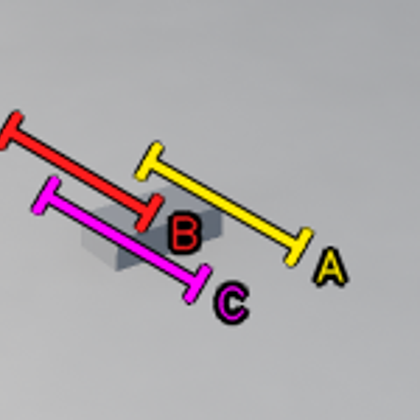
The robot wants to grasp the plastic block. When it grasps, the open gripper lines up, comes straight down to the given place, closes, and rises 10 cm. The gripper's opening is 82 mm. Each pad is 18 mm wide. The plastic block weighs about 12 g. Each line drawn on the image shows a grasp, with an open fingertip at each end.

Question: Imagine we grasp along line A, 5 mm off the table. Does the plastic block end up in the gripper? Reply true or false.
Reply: false
